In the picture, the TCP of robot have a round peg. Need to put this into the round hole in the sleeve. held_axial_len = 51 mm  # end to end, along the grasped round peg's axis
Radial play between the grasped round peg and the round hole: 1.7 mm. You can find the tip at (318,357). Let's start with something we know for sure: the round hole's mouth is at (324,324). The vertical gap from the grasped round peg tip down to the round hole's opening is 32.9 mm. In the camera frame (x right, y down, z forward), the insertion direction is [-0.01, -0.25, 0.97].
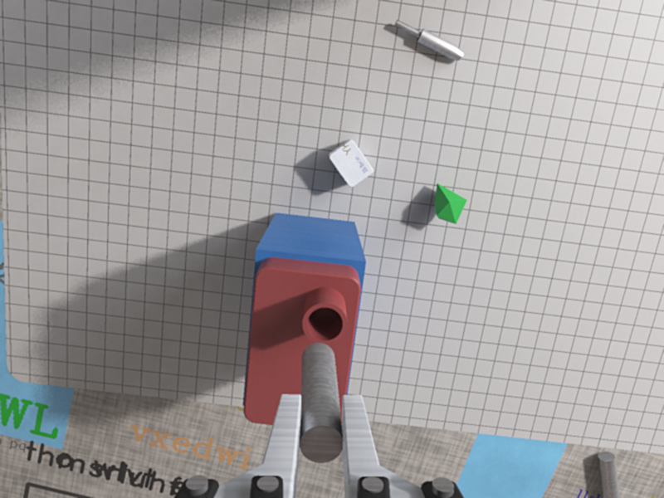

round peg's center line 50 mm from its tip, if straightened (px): (315,437)
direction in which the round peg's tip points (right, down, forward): [-0.04, -0.28, 0.96]
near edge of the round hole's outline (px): (325,307)

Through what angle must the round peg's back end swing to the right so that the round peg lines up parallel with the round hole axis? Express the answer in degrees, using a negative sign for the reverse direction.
-2

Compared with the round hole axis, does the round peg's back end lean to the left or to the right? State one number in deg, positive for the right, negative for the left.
2
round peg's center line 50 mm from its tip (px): (321,442)
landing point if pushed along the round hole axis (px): (319,324)
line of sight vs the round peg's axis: 28°
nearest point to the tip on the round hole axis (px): (324,357)

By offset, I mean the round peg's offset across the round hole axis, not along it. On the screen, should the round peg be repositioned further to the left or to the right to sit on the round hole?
It should be repositioned further to the right.
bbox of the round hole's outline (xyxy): [307, 307, 342, 340]

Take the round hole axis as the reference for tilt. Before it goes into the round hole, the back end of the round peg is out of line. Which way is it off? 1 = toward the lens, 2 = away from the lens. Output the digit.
2
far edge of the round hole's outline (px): (324,340)
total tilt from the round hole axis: 3°
